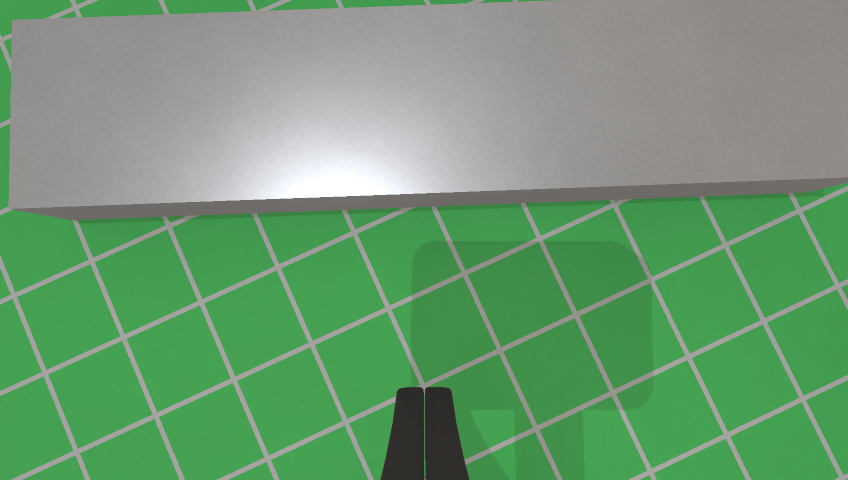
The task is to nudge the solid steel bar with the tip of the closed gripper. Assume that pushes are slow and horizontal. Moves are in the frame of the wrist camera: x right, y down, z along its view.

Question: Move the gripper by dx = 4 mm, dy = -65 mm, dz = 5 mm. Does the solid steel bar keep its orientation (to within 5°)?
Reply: Yes
